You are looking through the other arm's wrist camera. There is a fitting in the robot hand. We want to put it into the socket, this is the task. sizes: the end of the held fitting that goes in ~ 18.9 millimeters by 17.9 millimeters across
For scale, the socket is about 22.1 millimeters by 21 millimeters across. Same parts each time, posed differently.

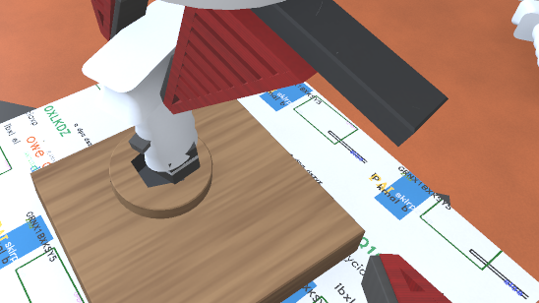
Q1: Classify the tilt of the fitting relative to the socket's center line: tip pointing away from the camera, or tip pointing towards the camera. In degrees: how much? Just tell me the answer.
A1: 3° away

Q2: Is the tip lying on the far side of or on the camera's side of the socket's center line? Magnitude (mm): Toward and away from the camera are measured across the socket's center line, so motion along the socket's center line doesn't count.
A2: 1 mm to the camera's side

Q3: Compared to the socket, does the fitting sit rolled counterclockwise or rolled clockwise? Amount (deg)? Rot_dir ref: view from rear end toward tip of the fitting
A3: 21° counterclockwise
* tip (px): (175, 162)
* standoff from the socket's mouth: 2 mm

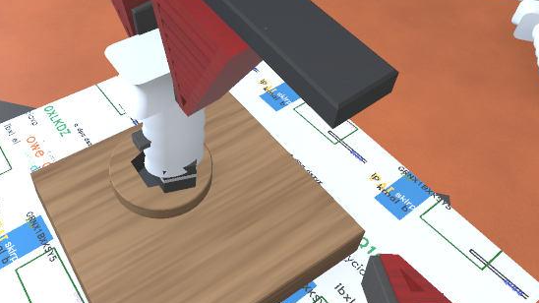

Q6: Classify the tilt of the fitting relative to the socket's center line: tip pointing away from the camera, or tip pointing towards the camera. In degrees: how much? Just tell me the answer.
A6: 0°

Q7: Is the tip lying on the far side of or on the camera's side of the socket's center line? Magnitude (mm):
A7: 5 mm to the camera's side

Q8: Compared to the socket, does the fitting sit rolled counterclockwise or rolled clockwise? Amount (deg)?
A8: 0°
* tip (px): (174, 173)
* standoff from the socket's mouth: 0 mm

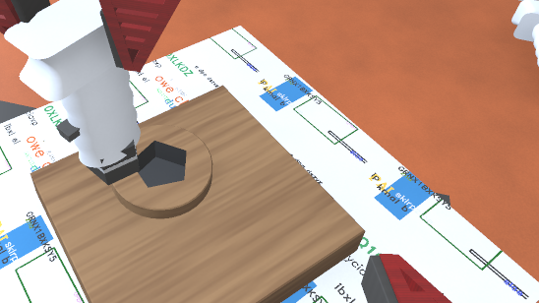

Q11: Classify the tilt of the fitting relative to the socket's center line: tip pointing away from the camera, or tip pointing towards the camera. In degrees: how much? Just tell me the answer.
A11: 3° towards

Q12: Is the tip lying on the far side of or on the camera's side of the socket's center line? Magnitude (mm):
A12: 9 mm to the camera's side

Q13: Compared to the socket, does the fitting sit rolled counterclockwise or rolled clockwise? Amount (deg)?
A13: 14° counterclockwise
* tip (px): (115, 162)
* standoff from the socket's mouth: 15 mm

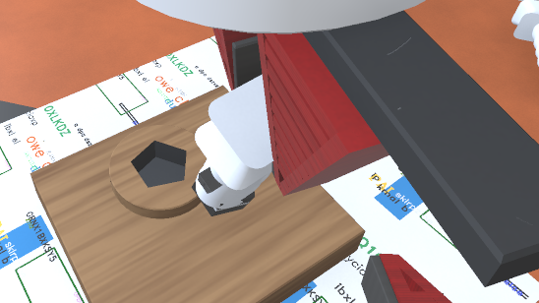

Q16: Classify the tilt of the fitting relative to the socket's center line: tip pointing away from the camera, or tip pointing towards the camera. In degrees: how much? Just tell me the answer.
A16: 14° away

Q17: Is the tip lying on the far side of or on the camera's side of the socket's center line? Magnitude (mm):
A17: 17 mm to the camera's side

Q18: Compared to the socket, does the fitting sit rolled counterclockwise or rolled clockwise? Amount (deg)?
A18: 4° counterclockwise
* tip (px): (218, 190)
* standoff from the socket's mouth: 8 mm

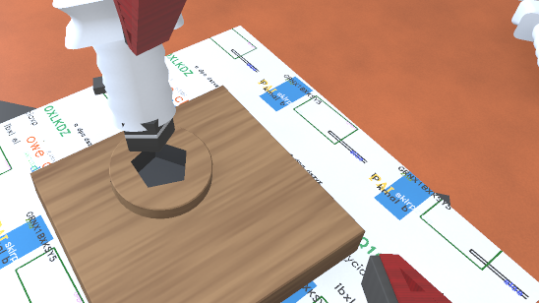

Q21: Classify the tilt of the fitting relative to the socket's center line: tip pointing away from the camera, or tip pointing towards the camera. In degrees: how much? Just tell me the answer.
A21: 9° towards

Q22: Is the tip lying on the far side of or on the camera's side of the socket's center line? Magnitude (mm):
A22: 4 mm to the far side

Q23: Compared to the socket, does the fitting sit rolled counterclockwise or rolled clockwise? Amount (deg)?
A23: 22° clockwise
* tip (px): (149, 137)
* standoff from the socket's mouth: 11 mm
